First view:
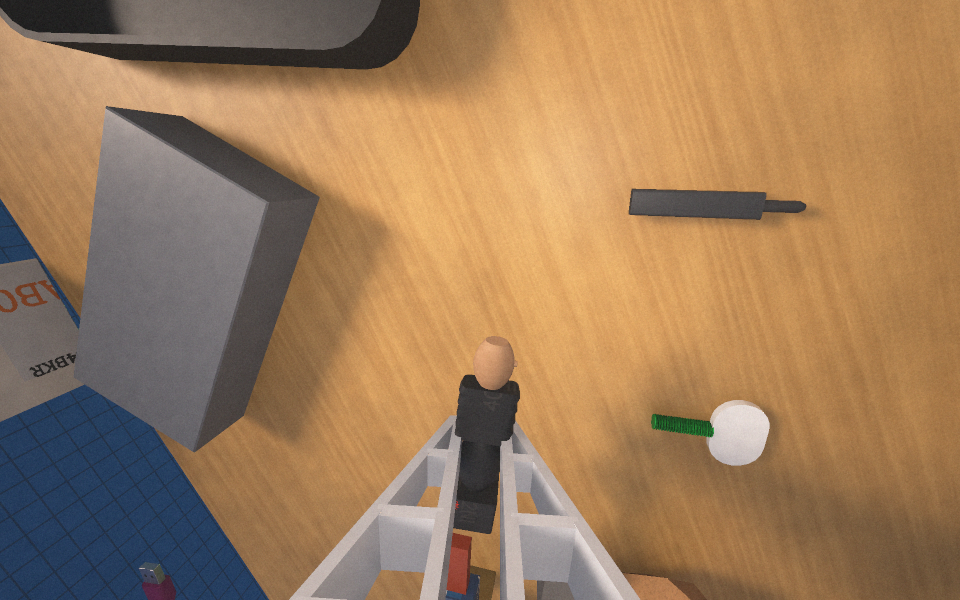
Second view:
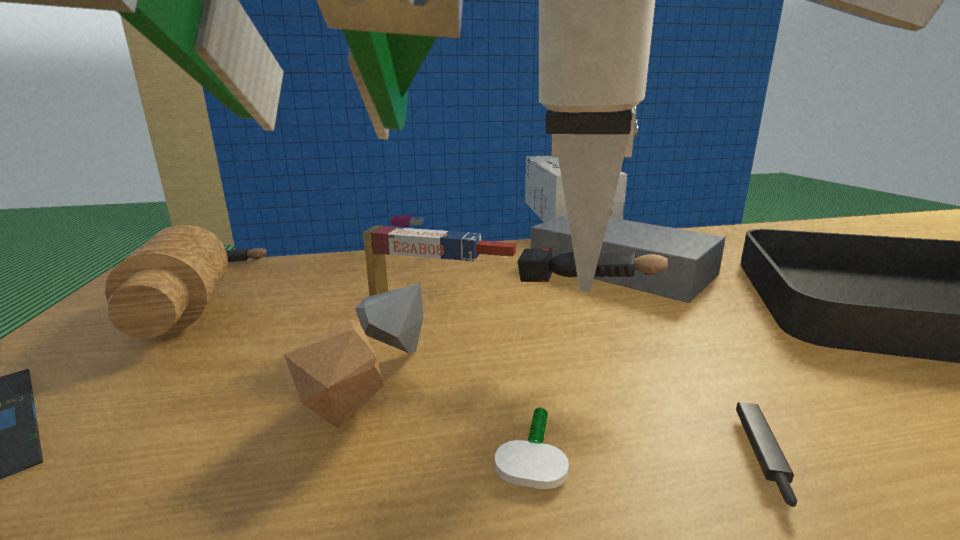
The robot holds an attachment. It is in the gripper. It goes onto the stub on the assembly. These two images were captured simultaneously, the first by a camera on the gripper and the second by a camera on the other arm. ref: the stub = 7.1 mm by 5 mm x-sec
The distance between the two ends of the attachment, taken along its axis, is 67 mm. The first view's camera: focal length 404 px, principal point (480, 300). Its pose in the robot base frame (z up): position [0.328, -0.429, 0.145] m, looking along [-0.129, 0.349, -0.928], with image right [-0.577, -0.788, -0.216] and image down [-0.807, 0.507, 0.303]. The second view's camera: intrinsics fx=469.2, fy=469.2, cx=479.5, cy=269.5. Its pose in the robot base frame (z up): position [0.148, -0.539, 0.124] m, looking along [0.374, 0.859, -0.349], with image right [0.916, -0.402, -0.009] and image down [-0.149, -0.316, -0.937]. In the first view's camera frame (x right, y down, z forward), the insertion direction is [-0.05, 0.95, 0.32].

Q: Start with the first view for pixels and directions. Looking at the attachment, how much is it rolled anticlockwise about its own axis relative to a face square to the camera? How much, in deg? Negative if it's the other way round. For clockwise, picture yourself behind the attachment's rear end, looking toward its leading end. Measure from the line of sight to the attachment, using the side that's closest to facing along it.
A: 1
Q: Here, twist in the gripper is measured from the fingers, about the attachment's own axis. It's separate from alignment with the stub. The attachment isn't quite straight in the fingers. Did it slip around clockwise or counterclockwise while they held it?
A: It slipped around clockwise, 3 degrees.
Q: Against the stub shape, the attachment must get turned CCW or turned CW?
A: CW
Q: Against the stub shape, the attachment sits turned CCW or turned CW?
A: CCW
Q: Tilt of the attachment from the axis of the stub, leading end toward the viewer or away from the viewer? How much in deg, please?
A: 8° away
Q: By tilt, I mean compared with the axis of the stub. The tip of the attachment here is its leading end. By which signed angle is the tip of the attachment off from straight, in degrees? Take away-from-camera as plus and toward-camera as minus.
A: +8°
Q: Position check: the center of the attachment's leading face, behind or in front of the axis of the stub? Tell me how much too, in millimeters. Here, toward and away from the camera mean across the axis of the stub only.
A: 6.6 mm behind
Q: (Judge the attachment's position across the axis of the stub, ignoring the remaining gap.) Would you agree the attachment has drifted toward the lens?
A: No
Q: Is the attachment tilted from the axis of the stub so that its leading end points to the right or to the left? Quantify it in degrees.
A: 4° left
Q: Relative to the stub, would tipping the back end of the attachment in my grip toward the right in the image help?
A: No
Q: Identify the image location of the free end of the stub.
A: (459, 541)
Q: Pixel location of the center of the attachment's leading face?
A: (471, 513)
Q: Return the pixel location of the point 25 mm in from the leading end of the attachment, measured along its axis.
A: (479, 459)
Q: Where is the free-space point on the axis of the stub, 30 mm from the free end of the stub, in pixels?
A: (462, 463)
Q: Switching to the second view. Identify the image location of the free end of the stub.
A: (514, 249)
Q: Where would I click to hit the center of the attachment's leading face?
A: (522, 265)
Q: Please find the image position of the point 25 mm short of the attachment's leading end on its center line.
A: (572, 264)
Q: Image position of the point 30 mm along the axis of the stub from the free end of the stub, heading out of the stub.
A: (575, 254)
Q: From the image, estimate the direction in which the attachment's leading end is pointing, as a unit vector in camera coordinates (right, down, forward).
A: [-0.93, 0.01, 0.37]
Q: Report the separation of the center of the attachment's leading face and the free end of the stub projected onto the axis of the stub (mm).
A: 4.4
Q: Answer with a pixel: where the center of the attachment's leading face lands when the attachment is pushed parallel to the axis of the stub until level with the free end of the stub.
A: (513, 264)
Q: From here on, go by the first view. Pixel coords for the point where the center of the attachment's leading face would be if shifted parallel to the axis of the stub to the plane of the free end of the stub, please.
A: (470, 524)
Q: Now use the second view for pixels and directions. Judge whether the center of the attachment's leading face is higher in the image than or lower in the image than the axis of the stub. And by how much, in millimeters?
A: 7.4 mm lower
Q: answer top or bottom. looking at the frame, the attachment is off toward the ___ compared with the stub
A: bottom
